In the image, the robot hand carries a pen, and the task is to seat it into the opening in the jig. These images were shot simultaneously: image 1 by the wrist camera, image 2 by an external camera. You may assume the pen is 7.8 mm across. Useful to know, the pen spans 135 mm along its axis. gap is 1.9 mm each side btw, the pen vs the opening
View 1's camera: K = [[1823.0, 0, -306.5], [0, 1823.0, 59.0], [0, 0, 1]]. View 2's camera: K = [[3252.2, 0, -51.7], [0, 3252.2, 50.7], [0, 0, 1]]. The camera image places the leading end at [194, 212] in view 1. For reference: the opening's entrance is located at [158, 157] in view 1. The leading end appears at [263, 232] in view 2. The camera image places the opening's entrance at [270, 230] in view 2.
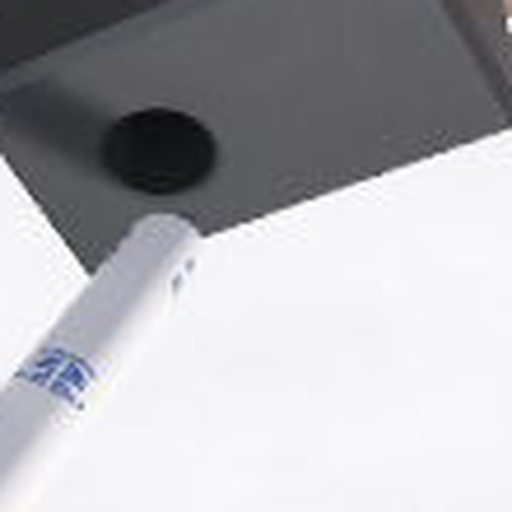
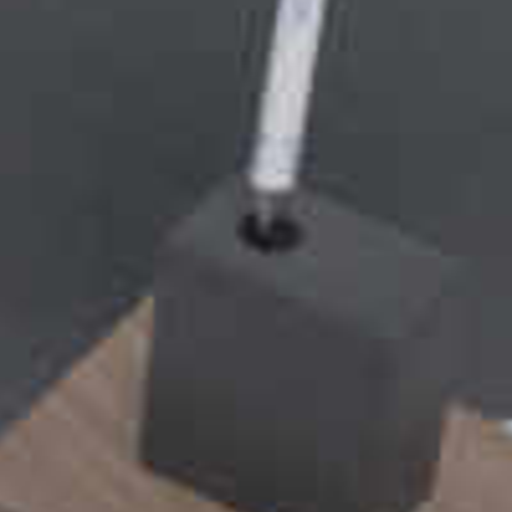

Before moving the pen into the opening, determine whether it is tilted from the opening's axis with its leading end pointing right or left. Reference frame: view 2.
left
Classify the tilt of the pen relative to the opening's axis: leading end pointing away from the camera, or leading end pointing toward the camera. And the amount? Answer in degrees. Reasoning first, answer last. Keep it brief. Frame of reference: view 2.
If it were straight, the pen would be seen about 51° from end-on
It's seen about 73° from end-on
Its rear end leans 73 - 51 = 22° away from the camera, so its leading end points toward the camera
Final answer: toward, 22°
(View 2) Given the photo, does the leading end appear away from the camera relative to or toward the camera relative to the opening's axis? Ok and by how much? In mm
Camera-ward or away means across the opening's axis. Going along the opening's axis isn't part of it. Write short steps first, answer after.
View 2: leading end at [263, 232], opening at [270, 230]
View 1: leading end at [194, 212], opening at [158, 157]
Let g be the gap along the axis, d the offset away from view 2's camera, and s the offset to the right in view 2
s ≈ -1.3 mm
In view 2 it looks -0.5 mm out along the axis: 0.78 g + 0.62 d = -0.5
In view 1 it looks 5.7 mm out along the axis: 0.61 g - 0.45 d - 0.65 s = 5.7
Solving: g = 3.8 mm, d = -5.6 mm
Final answer: toward, 5.6 mm
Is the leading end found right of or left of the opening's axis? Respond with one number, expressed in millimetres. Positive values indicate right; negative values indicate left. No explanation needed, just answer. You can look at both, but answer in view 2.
-1.3
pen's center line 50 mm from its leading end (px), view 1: [16, 444]
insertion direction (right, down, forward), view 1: [0.23, -0.57, 0.79]
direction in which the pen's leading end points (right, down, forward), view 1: [0.51, -0.32, 0.80]
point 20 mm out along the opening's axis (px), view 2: [282, 144]
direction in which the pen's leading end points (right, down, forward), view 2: [-0.14, 0.96, 0.25]
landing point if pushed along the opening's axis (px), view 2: [260, 248]
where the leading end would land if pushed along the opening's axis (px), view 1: [194, 190]
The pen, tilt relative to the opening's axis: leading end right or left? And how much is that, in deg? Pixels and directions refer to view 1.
right, 16°
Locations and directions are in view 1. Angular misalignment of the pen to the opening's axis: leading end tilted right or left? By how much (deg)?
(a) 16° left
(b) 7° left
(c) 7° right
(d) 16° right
d
